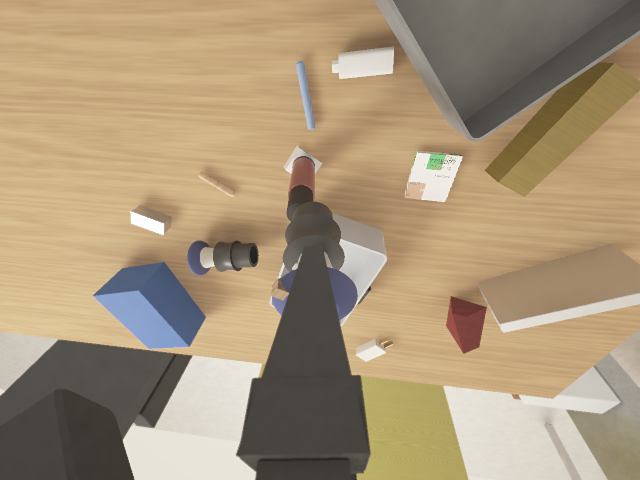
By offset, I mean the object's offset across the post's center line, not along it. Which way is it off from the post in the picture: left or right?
Right

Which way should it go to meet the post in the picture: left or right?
Left

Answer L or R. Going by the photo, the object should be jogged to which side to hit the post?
L

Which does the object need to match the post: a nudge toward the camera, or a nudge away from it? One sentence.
It needs a nudge away from the camera.

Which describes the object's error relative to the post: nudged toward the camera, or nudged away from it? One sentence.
It's nudged toward the camera.
